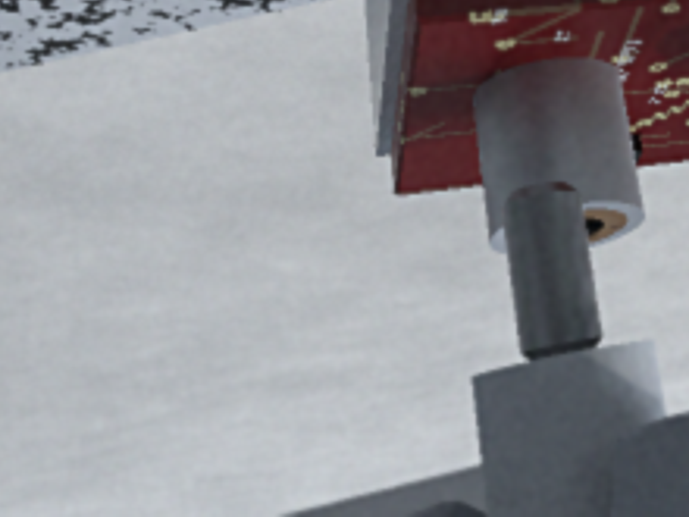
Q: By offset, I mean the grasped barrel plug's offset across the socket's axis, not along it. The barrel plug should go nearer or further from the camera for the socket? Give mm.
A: Further, 17 mm.
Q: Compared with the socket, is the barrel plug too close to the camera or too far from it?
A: Too close
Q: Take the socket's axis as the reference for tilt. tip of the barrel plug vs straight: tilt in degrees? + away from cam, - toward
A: -9.1°
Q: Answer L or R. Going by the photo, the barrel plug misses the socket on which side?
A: L
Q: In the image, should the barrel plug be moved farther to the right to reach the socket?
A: Yes
